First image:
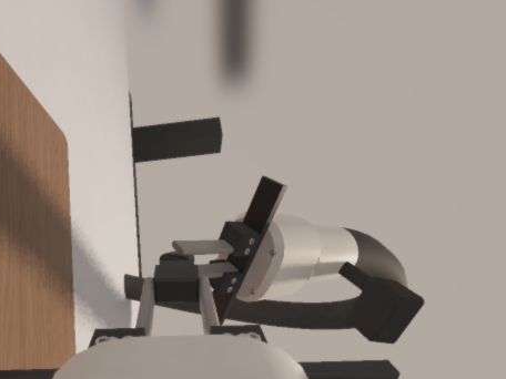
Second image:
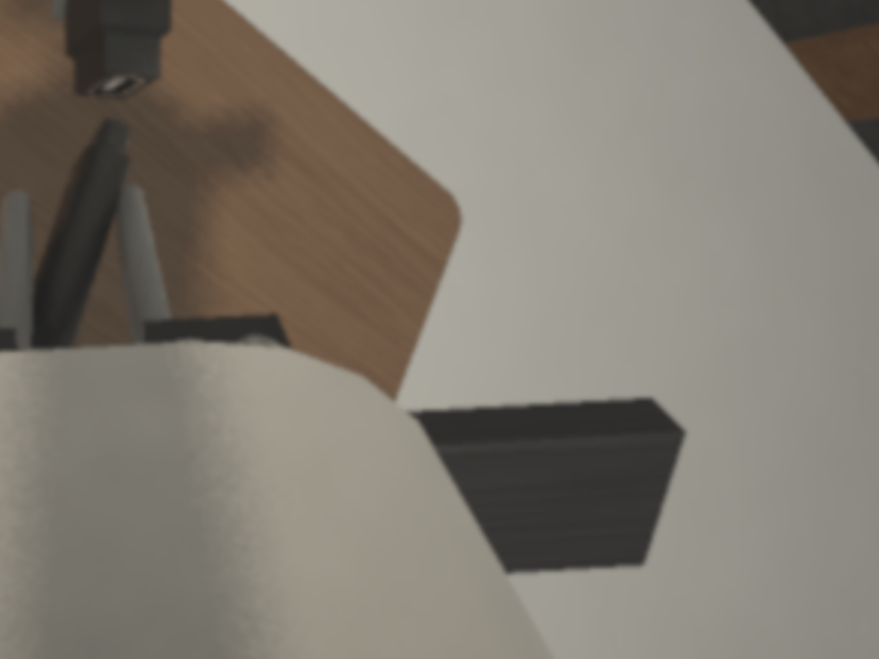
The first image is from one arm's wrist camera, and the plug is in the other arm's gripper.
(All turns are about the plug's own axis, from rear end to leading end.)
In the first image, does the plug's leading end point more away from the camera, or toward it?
toward
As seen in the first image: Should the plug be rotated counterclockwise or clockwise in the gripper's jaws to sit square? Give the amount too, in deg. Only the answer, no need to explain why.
clockwise, 14°
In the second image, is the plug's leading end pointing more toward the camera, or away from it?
away
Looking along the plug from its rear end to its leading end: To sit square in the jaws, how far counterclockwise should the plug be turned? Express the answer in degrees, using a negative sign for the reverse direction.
14
